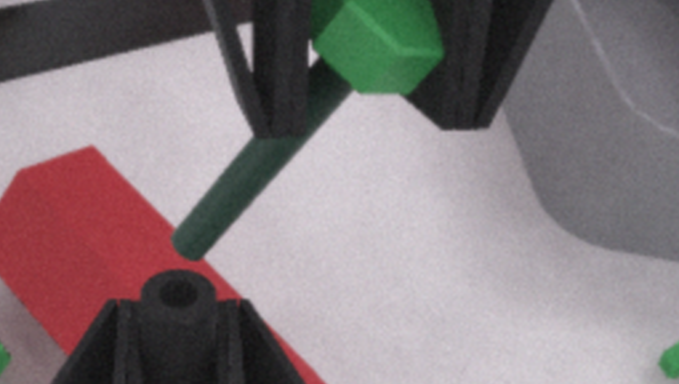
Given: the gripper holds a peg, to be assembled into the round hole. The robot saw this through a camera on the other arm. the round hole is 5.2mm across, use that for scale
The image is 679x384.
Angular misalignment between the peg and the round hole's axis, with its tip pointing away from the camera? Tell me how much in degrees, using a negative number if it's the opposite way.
+9
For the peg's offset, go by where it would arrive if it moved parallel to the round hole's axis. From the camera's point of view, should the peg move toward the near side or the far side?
Toward the near side.
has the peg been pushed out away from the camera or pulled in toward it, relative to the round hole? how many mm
pushed out away from the camera, 1 mm
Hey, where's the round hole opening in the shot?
(178, 293)
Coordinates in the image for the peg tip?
(188, 244)
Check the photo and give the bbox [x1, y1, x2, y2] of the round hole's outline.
[158, 279, 198, 307]
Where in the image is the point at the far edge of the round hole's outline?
(178, 279)
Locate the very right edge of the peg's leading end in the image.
(205, 250)
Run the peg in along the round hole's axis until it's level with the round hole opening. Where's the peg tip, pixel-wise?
(187, 287)
